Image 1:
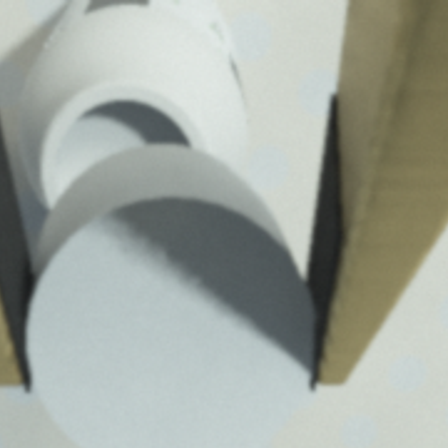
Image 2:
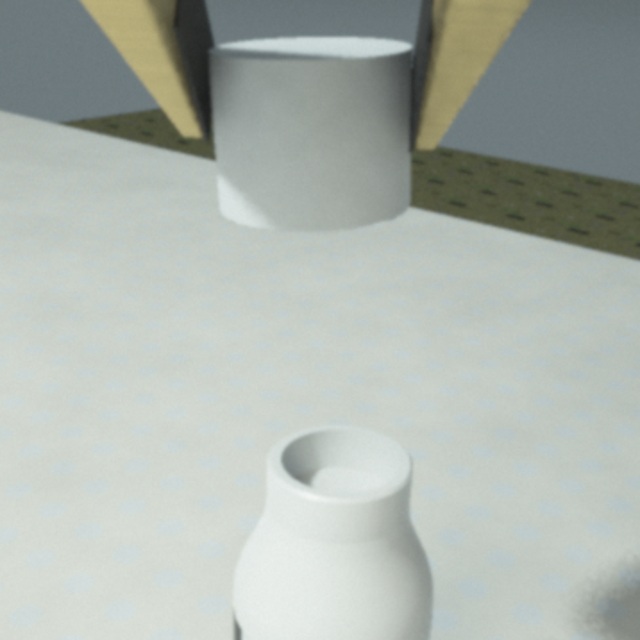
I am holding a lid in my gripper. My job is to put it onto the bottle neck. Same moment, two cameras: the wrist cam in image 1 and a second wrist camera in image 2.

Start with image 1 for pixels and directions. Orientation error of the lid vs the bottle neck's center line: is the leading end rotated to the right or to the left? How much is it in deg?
4° left

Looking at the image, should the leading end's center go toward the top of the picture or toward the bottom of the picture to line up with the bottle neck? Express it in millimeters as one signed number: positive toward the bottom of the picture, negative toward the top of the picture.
-1

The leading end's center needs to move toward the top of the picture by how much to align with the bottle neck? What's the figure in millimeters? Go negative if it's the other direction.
+1

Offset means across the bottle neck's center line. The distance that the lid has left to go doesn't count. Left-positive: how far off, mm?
-7 mm

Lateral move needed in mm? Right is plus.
-7 mm
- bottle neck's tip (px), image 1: [126, 176]
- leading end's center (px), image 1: [162, 276]
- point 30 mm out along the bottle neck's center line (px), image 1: [118, 224]
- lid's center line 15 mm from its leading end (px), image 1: [168, 312]
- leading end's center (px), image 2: [315, 205]
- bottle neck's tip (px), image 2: [340, 459]
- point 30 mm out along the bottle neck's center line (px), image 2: [347, 326]
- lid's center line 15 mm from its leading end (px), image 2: [312, 122]
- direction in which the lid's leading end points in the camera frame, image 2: [0.02, 0.91, 0.41]
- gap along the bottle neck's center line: 54 mm
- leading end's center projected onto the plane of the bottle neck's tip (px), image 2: [306, 455]
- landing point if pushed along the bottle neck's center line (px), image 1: [167, 182]

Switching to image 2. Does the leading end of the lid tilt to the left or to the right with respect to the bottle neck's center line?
right

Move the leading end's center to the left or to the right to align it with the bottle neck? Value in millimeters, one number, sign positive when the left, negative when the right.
-7

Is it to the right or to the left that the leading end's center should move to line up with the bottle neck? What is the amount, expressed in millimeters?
7 mm right
